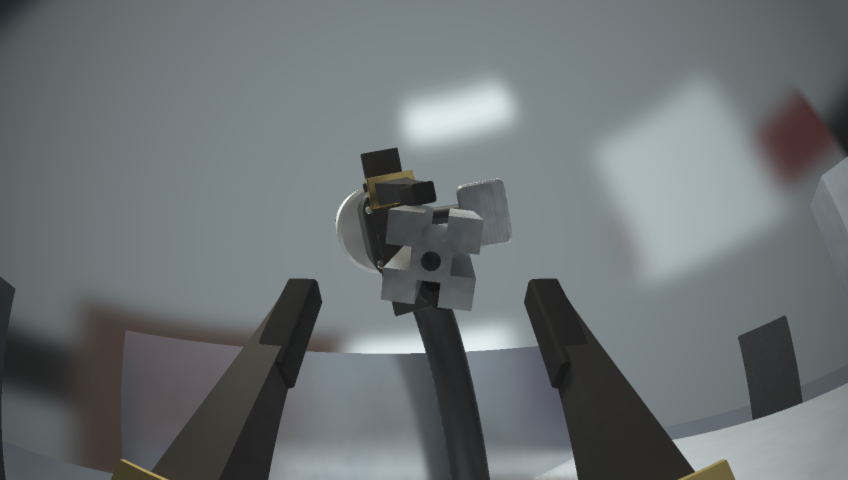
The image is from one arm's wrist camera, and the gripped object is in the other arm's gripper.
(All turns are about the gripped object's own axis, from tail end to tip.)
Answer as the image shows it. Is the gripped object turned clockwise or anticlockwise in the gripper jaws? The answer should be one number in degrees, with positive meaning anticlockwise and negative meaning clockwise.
-17.1

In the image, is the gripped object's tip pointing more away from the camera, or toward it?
Toward

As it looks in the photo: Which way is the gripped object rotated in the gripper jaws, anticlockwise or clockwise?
Clockwise
